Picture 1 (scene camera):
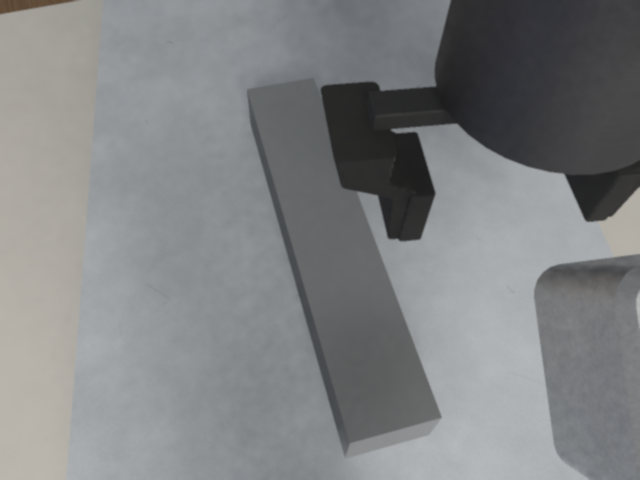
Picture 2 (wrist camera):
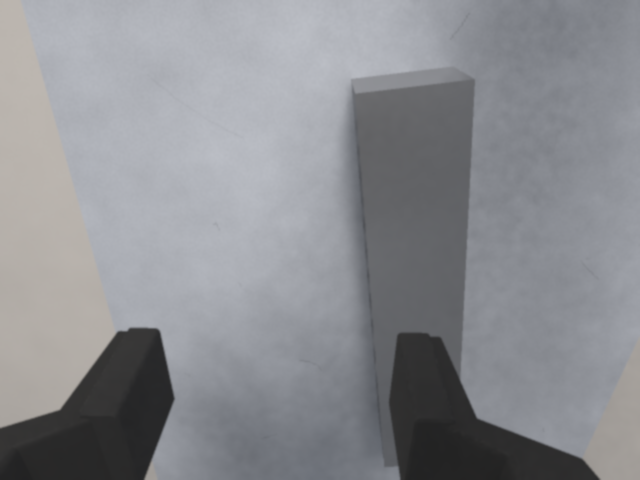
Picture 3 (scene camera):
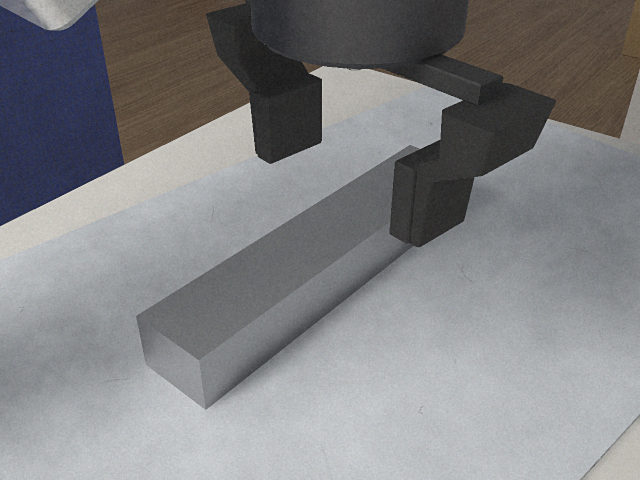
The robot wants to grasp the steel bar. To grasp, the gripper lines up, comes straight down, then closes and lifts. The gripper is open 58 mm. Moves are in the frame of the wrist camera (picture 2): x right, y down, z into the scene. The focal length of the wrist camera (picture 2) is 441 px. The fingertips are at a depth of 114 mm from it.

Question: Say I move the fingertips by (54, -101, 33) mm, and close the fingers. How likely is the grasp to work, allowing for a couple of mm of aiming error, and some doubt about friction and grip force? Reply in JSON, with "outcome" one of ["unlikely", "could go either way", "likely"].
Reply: {"outcome": "unlikely"}

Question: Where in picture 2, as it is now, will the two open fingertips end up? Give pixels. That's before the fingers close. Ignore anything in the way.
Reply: (365, 34) and (540, 37)
